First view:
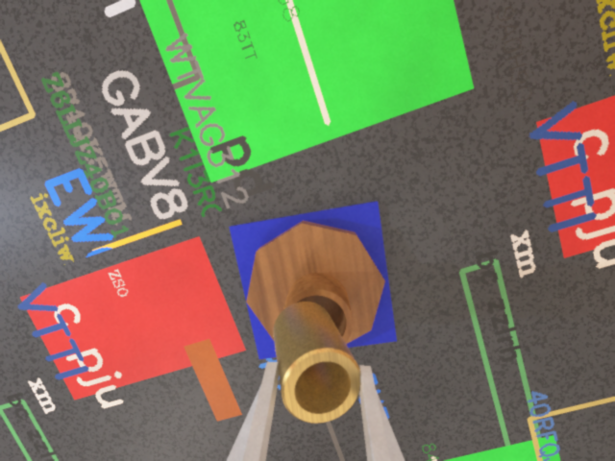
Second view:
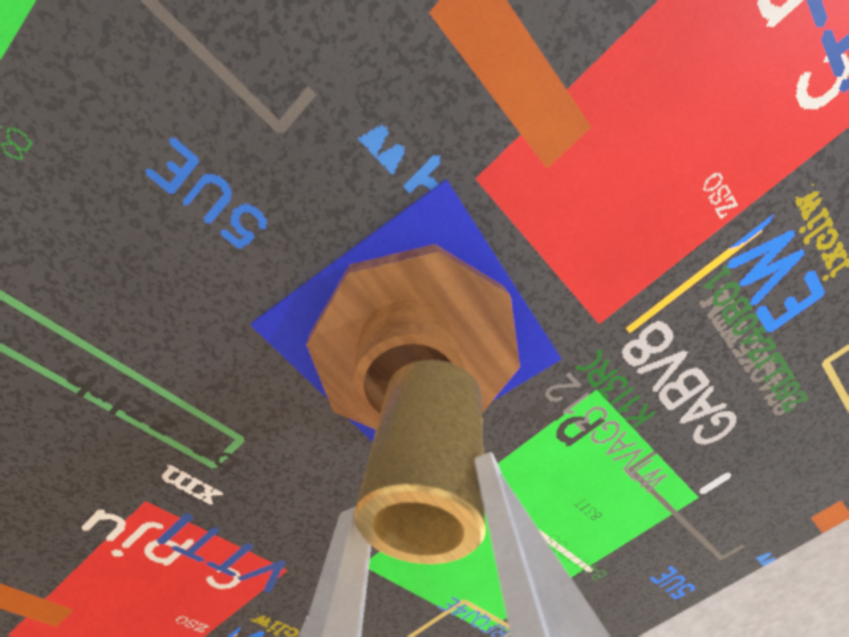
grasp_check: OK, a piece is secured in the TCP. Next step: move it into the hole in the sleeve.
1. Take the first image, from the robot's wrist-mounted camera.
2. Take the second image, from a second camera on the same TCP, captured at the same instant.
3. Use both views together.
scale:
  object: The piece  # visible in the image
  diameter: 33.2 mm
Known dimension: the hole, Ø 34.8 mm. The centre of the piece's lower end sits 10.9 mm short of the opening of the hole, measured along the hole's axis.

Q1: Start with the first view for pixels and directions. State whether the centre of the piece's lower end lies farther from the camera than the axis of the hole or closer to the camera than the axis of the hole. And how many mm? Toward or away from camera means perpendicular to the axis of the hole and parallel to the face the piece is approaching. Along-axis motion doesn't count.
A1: Closer, 1.0 mm

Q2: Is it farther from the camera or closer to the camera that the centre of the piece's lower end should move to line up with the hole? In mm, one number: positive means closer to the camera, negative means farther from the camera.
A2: -1.0

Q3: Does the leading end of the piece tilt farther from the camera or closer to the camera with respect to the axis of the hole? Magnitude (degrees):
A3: Farther, 2°

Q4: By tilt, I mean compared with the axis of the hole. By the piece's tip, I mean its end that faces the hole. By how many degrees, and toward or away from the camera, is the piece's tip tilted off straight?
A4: 2 degrees, away from the camera.

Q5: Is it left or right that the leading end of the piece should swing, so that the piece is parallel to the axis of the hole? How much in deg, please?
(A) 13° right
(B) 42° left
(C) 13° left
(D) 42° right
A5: A

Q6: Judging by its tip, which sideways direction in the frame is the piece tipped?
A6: Left
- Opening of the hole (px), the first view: [316, 323]
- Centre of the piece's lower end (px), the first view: [303, 329]
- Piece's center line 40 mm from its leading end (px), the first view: [318, 375]
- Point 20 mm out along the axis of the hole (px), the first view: [316, 341]
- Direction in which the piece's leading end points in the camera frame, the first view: [-0.18, -0.16, 0.97]
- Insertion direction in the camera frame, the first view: [0.05, -0.18, 0.98]
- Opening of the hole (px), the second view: [410, 384]
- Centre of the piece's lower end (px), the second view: [433, 397]
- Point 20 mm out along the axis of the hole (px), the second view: [414, 420]
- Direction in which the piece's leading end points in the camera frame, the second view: [0.10, -0.53, 0.84]
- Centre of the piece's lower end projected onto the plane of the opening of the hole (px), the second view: [430, 380]
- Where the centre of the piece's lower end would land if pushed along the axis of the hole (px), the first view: [304, 320]

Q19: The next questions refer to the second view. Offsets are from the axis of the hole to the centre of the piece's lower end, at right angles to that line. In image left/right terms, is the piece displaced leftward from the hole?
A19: No

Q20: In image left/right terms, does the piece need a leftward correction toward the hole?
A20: Yes

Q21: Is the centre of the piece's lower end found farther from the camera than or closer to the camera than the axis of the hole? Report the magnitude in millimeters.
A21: Closer, 0.7 mm

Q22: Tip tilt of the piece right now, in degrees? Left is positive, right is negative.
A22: -12°

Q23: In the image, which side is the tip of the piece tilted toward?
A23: Right
